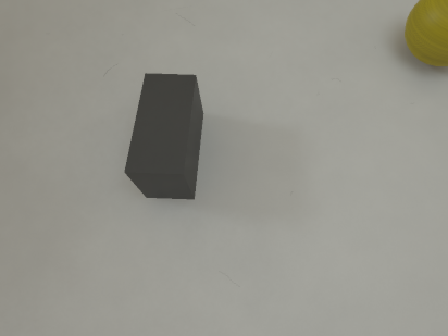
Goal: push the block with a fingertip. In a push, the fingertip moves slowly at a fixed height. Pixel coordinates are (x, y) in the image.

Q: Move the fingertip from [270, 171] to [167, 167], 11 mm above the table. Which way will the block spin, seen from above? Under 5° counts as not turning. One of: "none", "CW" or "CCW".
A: CW
